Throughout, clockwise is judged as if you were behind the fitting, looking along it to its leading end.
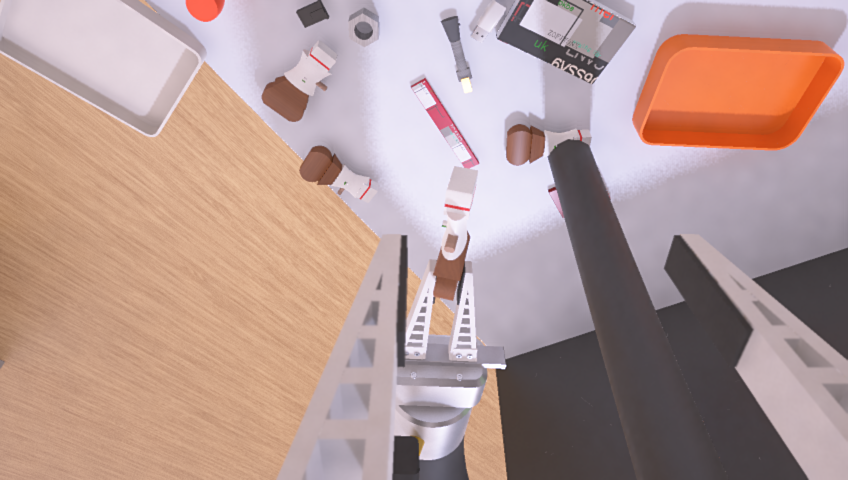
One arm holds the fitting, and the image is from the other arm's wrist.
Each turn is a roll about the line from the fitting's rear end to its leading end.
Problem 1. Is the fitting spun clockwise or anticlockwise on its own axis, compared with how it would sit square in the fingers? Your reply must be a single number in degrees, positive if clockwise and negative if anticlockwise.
-13
